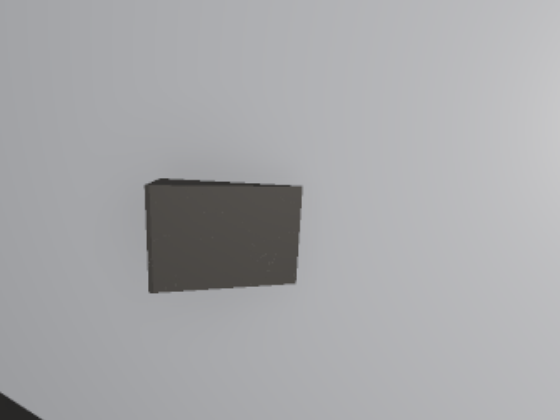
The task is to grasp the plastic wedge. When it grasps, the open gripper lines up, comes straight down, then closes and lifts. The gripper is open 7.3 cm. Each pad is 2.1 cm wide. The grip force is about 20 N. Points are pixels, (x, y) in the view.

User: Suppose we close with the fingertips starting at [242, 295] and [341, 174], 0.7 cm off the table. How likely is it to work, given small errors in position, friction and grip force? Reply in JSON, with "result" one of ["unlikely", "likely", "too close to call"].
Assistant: {"result": "unlikely"}
